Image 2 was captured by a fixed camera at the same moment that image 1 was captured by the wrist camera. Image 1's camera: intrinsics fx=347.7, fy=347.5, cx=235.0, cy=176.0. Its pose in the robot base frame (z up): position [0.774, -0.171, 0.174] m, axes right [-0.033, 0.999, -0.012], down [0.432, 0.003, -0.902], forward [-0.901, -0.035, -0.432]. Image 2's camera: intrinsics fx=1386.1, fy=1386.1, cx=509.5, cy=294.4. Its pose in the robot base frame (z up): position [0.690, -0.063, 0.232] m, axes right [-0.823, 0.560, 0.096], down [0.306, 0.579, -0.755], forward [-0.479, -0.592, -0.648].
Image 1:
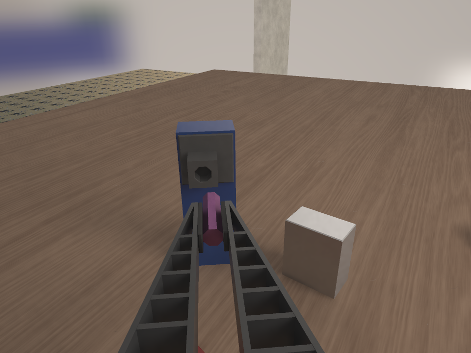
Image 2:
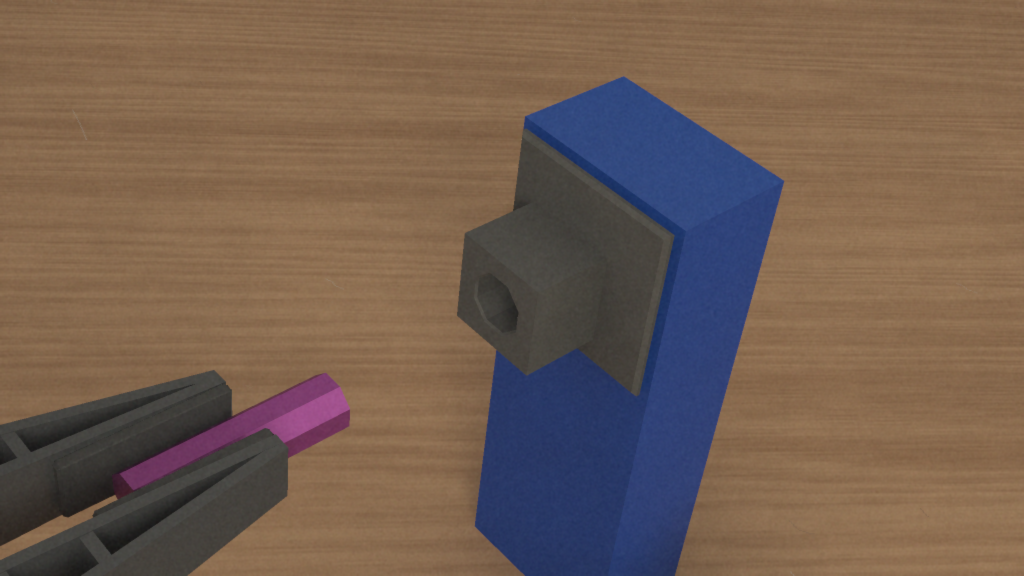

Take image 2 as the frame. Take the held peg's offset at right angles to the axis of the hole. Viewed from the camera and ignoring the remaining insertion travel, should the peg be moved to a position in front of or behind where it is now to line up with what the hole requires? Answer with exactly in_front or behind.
behind
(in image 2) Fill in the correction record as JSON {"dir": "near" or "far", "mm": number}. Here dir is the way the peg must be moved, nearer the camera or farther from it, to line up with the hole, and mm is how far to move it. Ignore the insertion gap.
{"dir": "far", "mm": 4.5}
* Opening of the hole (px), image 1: (202, 174)
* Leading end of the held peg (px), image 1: (211, 199)
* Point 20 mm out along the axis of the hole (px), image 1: (203, 189)
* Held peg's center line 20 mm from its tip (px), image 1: (212, 220)
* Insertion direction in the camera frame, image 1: [-0.09, -0.43, 0.90]
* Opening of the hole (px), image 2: (495, 304)
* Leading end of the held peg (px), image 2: (332, 400)
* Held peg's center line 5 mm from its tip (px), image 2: (304, 414)
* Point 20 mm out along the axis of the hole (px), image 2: (398, 353)
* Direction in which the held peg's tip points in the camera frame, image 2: [0.75, -0.37, 0.55]
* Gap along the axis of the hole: 35.7 mm
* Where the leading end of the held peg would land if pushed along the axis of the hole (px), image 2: (514, 308)
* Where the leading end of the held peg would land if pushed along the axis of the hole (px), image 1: (209, 170)
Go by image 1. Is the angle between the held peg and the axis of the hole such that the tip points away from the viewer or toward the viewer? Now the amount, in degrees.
0°
